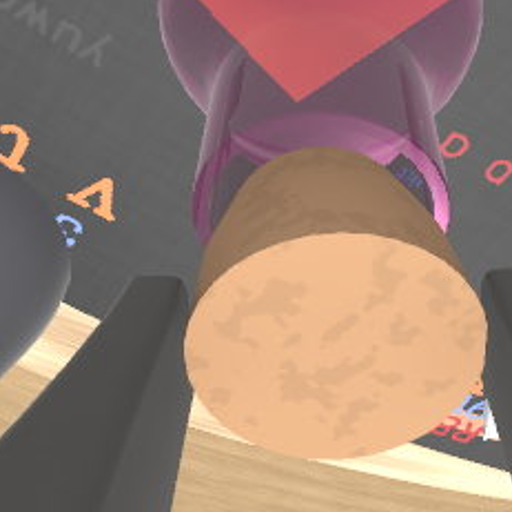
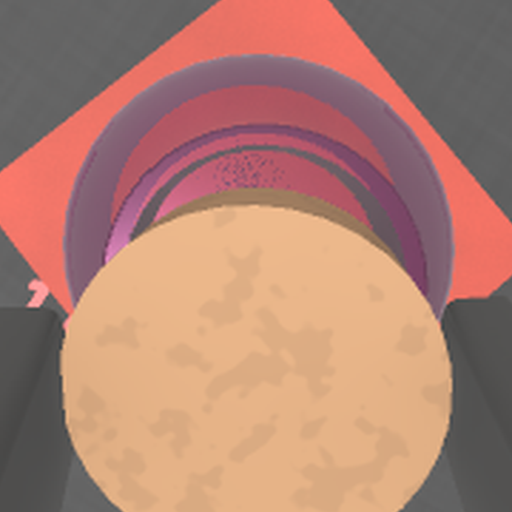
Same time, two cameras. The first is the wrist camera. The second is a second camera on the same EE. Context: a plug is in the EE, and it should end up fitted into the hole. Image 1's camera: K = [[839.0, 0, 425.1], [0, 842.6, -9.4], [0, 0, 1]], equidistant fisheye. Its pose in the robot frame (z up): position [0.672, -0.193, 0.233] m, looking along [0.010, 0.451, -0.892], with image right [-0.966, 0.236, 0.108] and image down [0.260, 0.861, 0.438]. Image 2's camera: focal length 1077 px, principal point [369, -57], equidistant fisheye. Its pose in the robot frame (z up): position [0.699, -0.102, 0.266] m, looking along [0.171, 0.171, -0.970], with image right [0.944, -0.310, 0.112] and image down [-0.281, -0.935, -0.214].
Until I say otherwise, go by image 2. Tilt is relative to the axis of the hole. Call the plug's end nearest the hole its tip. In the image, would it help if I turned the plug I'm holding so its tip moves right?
No

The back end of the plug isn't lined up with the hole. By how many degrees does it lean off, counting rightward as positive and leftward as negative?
-3.1°

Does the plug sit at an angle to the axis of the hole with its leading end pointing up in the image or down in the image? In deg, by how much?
Up, 9.7 deg

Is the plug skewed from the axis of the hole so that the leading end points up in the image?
Yes

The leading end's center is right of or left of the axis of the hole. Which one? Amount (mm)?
Right, 0.1 mm

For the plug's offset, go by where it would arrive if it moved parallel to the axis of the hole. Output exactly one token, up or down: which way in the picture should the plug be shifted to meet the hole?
up

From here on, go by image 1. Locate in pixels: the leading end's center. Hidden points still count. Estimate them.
[321, 228]

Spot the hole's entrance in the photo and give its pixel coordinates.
[321, 220]

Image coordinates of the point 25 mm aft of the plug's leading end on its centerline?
[335, 341]

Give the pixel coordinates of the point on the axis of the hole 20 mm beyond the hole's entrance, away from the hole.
[323, 322]

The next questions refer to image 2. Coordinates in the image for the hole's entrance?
[264, 286]

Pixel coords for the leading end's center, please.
[265, 306]

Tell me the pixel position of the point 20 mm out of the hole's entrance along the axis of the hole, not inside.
[267, 306]

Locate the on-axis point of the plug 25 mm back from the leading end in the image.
[255, 383]

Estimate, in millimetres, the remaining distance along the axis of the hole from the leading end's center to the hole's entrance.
3.9 mm

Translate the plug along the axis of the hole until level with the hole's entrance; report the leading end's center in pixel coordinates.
[265, 302]

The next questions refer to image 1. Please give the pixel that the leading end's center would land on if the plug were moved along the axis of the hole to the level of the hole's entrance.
[321, 210]
